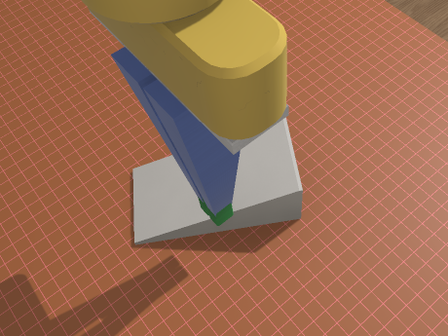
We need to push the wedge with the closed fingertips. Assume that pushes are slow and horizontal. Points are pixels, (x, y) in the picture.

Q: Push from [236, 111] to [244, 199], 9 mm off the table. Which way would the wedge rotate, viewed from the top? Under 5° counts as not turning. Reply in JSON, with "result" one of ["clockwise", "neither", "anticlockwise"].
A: {"result": "clockwise"}
